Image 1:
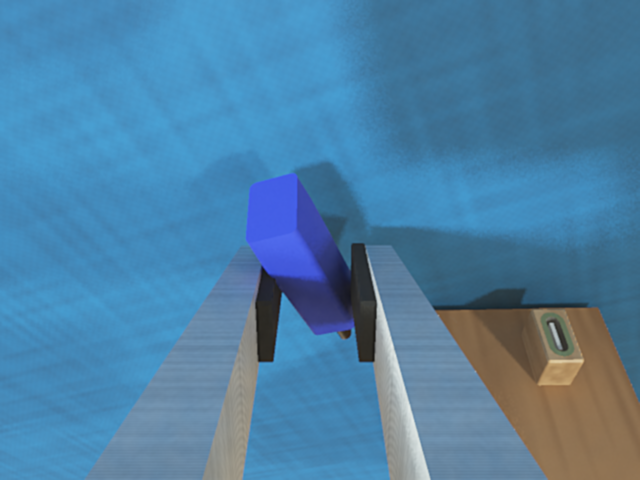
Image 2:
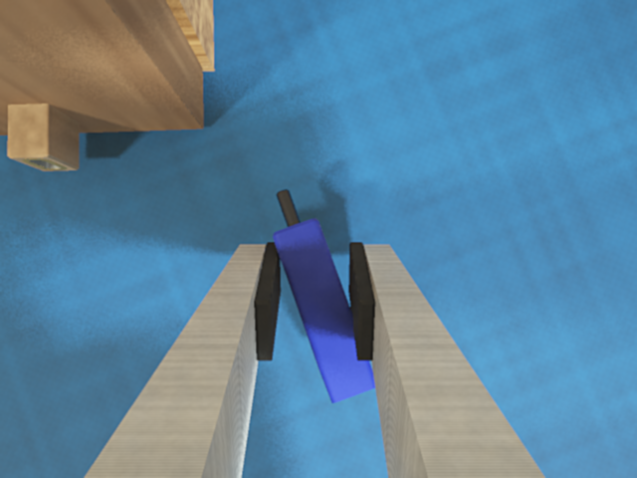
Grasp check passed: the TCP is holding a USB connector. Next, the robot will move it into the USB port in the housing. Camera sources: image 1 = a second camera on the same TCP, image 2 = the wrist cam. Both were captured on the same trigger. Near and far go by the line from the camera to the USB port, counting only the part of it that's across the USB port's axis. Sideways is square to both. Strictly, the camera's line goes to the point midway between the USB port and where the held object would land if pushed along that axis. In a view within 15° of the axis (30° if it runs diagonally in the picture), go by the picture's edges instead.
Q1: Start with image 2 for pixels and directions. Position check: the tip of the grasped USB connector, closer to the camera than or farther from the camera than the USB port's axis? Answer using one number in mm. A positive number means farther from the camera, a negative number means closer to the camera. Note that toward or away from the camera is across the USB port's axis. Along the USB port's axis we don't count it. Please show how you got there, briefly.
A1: Image 2: leading end at (283, 195), USB port at (45, 164)
Image 1: leading end at (345, 321), USB port at (557, 333)
Let g be the gap along the axis, d the offset away from image 2's camera, and s the offset to the right in image 2
s ≈ 42.4 mm
In image 2 it looks 3.4 mm out along the axis: 0.98 g + 0.19 d - 0.04 s = 3.4
In image 1 it looks -16.1 mm out along the axis: 0.63 g + 0.73 d - 0.27 s = -16.1
Solving: g = 7.7 mm, d = -13.0 mm
=> -13.0

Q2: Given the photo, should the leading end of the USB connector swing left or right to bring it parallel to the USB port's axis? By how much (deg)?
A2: Right, 16°

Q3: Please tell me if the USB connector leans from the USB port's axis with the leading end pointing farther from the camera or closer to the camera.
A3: Farther
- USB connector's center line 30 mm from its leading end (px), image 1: (289, 233)
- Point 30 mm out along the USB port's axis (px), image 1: (606, 234)
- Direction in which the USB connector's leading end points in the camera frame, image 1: [0.34, 0.59, 0.74]
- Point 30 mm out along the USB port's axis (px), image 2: (44, 327)
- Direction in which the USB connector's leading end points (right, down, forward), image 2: [-0.34, -0.93, 0.16]
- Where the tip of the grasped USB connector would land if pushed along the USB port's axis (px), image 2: (282, 155)
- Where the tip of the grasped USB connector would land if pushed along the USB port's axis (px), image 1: (344, 341)

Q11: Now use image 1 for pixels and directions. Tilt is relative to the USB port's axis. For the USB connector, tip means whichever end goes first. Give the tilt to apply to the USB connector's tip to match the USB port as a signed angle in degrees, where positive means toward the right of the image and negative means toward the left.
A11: -15°
